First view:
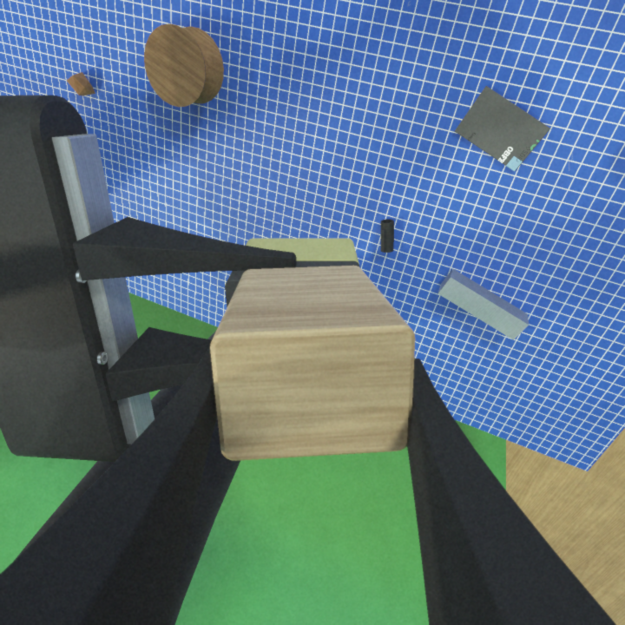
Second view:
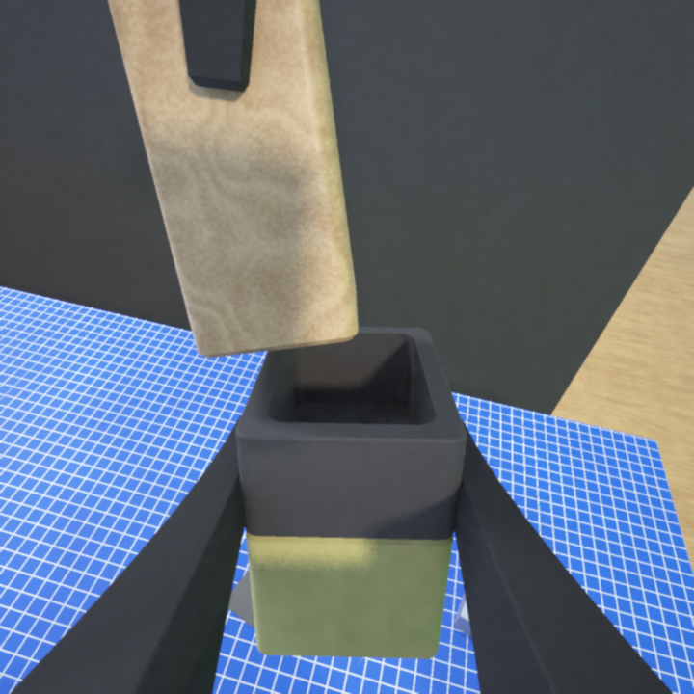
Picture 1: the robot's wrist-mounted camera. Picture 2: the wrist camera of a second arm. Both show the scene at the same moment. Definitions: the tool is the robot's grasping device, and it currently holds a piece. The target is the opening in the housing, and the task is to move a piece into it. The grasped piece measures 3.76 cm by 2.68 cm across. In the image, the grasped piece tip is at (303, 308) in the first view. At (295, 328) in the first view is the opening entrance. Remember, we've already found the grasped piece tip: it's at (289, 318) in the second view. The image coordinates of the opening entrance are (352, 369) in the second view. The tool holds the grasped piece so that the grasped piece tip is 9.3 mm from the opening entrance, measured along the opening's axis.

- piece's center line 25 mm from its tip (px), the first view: (307, 334)
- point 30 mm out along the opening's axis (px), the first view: (291, 376)
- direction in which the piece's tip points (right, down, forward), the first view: [-0.06, -0.29, 0.95]
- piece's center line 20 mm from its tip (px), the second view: (271, 214)
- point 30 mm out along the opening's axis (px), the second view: (354, 214)
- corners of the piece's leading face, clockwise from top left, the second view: (246, 303), (351, 290), (353, 340), (202, 359)
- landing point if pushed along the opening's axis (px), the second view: (291, 361)
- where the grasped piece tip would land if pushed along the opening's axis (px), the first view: (304, 296)
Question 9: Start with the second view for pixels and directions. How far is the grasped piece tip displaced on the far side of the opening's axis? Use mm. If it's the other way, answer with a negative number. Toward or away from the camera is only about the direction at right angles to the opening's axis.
4
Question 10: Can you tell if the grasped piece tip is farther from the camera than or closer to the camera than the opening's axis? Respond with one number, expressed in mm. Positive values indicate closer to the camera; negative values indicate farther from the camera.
-4
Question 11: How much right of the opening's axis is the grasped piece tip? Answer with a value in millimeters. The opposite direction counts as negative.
-12
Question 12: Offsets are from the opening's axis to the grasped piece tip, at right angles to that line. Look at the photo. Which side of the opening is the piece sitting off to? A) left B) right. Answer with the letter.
A
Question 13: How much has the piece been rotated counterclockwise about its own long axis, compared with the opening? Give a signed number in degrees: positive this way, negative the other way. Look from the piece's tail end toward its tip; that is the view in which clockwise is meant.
1
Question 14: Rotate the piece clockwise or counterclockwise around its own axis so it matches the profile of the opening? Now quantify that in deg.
1° clockwise
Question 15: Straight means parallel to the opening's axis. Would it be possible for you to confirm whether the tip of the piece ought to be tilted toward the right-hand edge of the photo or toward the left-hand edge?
It ought to be tilted toward the left-hand edge.
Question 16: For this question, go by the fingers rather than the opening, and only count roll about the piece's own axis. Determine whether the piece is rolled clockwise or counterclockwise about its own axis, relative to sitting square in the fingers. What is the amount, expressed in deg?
4° counterclockwise
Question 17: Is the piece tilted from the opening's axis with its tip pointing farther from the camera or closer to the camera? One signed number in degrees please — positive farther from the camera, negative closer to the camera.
-5
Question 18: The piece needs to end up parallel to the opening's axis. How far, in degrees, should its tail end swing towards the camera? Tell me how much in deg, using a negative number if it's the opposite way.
5
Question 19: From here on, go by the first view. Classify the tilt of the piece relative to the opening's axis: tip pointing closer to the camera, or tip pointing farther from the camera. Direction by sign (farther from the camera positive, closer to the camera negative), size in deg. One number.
9
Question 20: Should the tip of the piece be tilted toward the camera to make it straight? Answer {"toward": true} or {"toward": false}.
{"toward": true}
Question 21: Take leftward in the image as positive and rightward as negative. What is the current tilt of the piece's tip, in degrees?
3°
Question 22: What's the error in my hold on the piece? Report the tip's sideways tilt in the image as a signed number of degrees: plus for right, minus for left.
-3°
